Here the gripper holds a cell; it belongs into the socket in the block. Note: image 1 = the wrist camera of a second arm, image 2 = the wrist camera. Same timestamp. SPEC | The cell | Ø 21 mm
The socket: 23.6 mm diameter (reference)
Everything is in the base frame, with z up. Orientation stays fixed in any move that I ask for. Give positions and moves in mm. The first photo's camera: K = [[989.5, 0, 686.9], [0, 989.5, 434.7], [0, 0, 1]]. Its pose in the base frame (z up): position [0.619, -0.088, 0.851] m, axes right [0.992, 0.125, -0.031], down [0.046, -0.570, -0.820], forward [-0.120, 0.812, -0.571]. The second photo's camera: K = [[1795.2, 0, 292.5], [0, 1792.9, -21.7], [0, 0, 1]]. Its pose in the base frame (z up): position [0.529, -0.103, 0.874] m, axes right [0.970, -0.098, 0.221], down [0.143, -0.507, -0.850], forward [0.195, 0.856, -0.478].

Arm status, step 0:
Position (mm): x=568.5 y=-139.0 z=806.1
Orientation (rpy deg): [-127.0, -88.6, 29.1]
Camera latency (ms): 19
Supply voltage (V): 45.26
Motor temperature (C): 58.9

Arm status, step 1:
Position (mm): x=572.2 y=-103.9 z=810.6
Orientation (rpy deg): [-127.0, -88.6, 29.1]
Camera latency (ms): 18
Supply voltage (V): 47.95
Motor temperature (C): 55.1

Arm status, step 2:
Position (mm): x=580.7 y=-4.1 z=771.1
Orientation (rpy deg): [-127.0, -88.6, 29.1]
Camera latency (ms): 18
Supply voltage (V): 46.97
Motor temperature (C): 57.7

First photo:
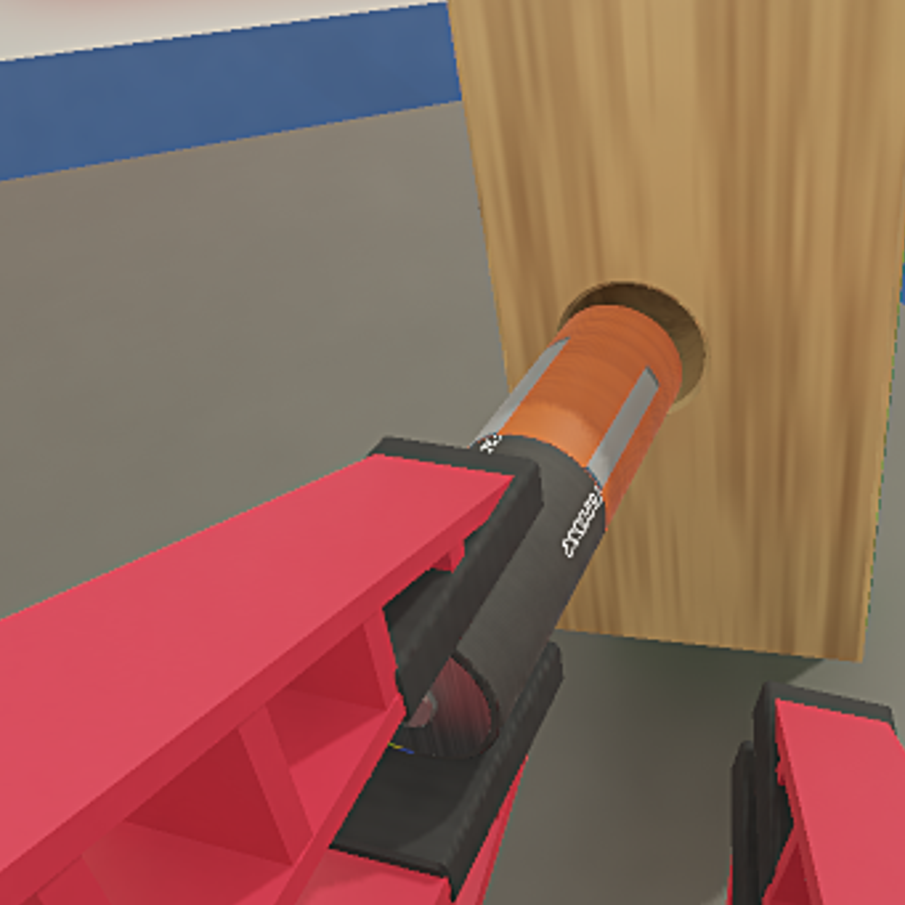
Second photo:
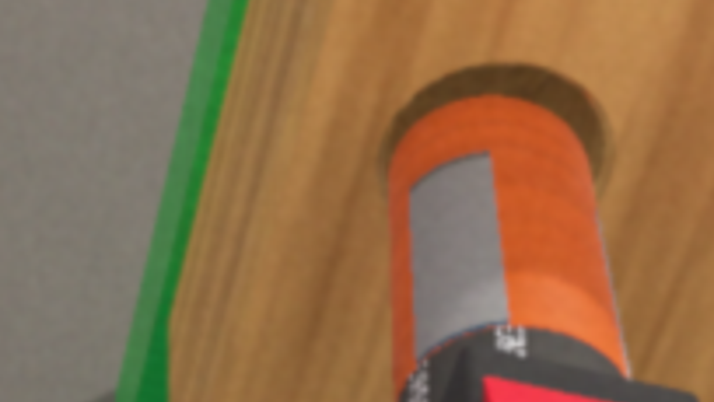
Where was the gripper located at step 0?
x=568.5 y=-139.0 z=806.1
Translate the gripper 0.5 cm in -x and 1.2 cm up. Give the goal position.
x=575.7 y=-4.1 z=783.1
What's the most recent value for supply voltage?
46.97 V
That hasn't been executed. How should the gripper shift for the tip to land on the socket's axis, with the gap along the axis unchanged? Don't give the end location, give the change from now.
x=1.4 y=-0.1 z=0.0
